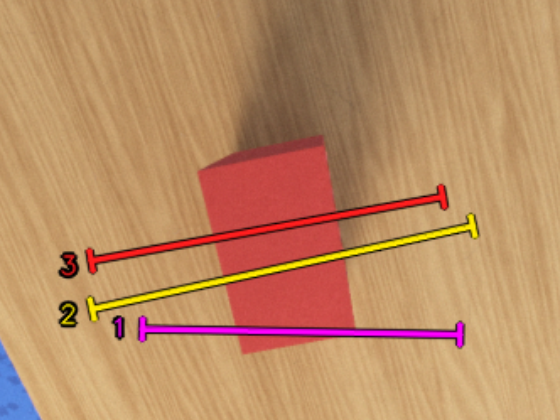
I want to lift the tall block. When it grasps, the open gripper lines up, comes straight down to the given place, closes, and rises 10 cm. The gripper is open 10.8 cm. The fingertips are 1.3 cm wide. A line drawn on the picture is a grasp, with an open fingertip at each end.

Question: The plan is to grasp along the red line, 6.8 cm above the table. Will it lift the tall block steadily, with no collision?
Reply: Yes
